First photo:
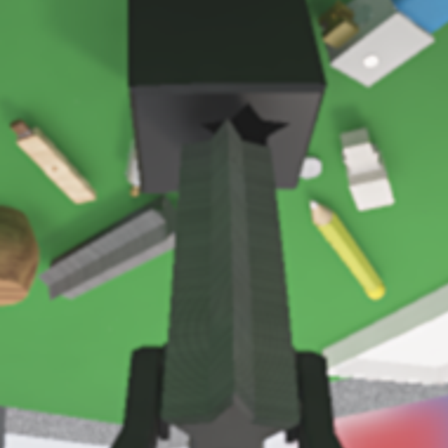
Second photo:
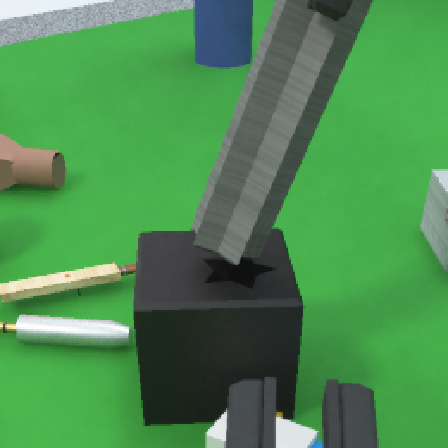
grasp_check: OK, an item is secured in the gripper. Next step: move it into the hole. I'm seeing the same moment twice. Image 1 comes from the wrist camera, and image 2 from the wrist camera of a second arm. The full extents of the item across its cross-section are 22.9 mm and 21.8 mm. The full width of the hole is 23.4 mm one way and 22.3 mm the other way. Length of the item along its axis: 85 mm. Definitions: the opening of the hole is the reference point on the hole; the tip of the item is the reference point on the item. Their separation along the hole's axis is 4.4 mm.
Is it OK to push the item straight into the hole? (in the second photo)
Not yet. Tilt the item's rear end 21° to the left and 7° toward the viewer, pivoting on its tip. Move the item 4.7 mm to the right and 4.7 mm toward the viewer. Then push it straight in.

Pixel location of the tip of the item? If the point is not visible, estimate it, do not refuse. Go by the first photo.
[225, 155]

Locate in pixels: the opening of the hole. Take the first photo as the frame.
[244, 132]

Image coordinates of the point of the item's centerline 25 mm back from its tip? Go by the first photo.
[227, 213]

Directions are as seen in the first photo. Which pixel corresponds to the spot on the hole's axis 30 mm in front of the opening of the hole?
[256, 232]

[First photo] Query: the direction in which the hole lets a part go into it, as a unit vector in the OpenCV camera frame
[-0.04, -0.96, 0.27]

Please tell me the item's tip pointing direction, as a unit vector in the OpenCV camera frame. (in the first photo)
[0.06, -0.80, 0.60]

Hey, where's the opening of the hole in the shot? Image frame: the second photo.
[236, 269]

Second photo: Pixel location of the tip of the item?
[221, 248]

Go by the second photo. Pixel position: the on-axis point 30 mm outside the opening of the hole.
[238, 170]

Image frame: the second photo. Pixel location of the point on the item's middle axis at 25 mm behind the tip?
[253, 169]

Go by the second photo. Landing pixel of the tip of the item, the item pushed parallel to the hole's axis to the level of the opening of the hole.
[221, 262]

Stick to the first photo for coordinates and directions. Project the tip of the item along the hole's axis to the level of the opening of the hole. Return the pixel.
[224, 142]

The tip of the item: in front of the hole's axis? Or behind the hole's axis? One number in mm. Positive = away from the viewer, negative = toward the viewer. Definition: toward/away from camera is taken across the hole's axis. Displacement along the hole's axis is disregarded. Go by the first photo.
3.6

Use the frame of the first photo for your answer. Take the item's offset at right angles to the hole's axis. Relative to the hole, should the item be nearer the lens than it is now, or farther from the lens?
Nearer
